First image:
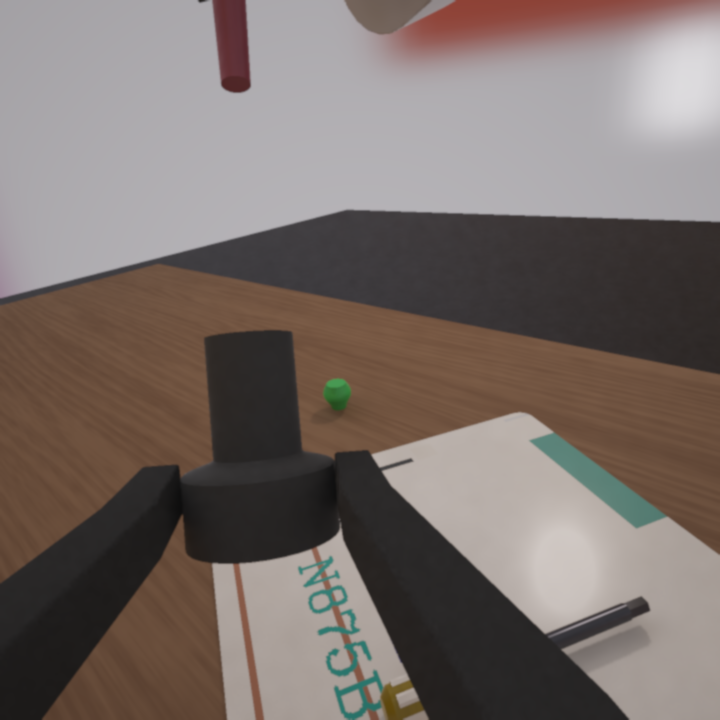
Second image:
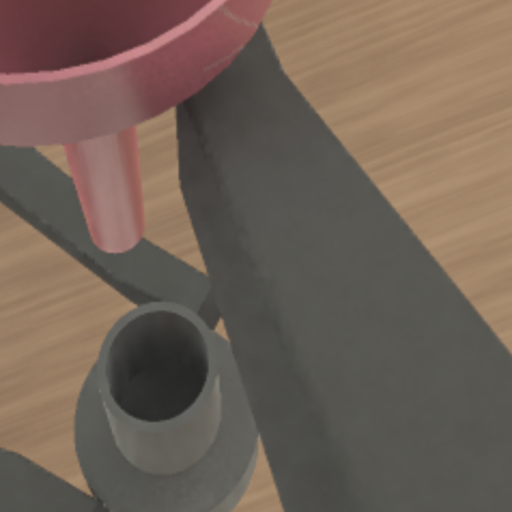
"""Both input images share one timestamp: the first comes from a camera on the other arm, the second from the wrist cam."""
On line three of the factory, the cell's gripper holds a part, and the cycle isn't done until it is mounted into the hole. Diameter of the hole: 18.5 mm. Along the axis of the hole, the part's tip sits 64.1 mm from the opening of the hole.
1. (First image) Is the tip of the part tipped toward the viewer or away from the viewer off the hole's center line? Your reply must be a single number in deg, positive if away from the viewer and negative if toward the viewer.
0
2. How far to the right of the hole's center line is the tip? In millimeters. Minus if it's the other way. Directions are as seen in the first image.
1.8
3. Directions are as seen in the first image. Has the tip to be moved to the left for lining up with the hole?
Yes
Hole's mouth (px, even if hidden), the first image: [248, 335]
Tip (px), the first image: [236, 84]
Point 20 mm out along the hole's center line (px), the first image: [242, 256]
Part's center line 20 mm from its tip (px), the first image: [229, 9]
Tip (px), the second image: [117, 225]
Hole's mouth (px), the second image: [157, 364]
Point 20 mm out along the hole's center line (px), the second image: [150, 326]
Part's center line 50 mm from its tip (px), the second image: [78, 28]
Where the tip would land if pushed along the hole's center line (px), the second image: [147, 372]
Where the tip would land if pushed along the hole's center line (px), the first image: [256, 334]
